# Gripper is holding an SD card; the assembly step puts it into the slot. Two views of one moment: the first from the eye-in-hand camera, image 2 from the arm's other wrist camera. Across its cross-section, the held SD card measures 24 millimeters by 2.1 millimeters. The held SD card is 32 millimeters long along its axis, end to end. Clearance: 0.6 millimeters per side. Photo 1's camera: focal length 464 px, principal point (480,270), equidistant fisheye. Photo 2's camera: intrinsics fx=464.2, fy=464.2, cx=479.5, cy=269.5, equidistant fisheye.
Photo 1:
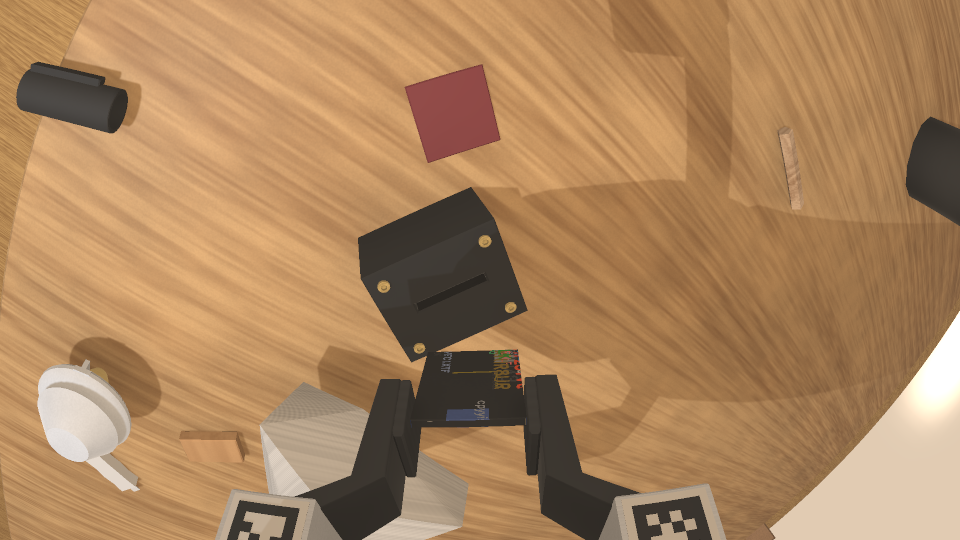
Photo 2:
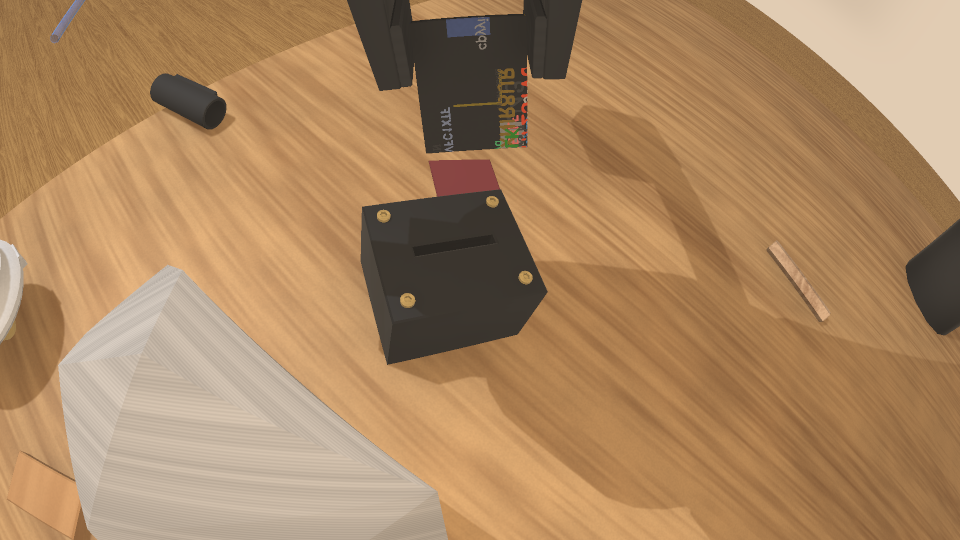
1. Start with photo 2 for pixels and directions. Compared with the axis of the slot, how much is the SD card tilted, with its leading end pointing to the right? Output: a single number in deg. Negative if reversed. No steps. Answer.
+18

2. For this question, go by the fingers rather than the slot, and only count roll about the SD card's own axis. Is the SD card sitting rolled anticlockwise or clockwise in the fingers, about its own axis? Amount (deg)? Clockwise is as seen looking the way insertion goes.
0°

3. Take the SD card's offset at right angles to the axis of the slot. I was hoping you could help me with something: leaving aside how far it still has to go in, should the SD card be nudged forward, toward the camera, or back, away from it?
forward

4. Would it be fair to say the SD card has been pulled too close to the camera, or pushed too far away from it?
pushed

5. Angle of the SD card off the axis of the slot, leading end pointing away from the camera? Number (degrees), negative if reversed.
-11

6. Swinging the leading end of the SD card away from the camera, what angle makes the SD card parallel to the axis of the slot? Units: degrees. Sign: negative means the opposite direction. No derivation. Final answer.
+11

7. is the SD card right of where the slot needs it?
no

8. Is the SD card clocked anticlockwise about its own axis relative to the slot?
No

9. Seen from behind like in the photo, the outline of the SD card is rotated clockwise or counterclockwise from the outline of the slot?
clockwise
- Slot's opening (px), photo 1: (451,293)
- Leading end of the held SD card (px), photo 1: (472,354)
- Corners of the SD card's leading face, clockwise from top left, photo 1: (427,351), (517,348), (517,355), (428,358)
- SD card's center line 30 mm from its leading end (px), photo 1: (468,418)
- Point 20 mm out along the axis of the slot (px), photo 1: (465,328)
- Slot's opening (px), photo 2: (455,243)
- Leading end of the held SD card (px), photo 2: (476,148)
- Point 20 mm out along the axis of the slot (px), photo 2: (469,199)
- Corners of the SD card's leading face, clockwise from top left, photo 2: (426,149), (526,143), (527,147), (426,154)
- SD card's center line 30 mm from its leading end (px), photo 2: (468,26)
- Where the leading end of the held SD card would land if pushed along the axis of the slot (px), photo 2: (450,234)
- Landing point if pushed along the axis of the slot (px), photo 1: (446,286)
